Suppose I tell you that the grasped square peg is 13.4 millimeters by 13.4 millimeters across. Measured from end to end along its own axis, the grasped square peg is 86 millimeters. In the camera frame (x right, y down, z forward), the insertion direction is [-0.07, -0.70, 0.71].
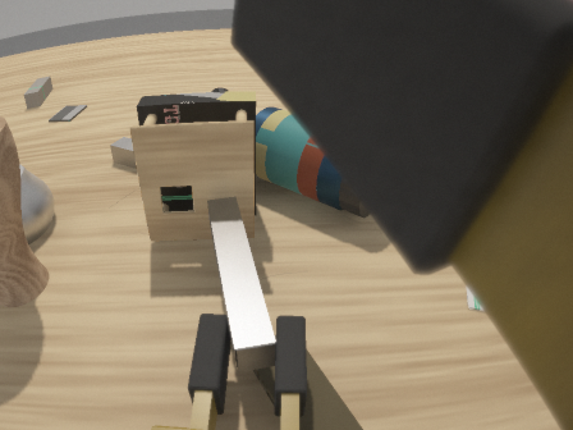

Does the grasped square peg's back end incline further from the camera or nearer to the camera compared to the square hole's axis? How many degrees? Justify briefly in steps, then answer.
Leading end at (222, 209)
50 mm back along its center line: (238, 282)
If it were straight, that would be at (218, 285)
The difference has a component of 3.6 px nearer to the camera
At about 1.85 px/mm, that's 3.6 / 1.85 = 1.9 mm
Its back end leans asin(1.9 / 50) = 2° that way, so its leading end points further from the camera
Final answer: nearer, 2 deg
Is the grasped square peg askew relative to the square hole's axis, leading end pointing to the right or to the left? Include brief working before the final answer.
Leading end at (222, 209)
50 mm back along its center line: (238, 282)
If it were straight, that would be at (218, 285)
The difference has a component of 19.6 px to the right
At about 2.58 px/mm, that's 19.6 / 2.58 = 7.6 mm
Its back end leans asin(7.6 / 50) = 9° that way, so its leading end points to the left
Final answer: left
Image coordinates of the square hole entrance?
(177, 200)
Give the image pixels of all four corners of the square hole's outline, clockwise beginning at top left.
(159, 187), (191, 186), (194, 212), (163, 213)
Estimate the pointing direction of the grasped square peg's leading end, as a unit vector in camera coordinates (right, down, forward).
[-0.22, -0.68, 0.70]
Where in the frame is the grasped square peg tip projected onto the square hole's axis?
(176, 203)
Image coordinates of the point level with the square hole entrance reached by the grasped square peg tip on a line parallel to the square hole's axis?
(222, 206)
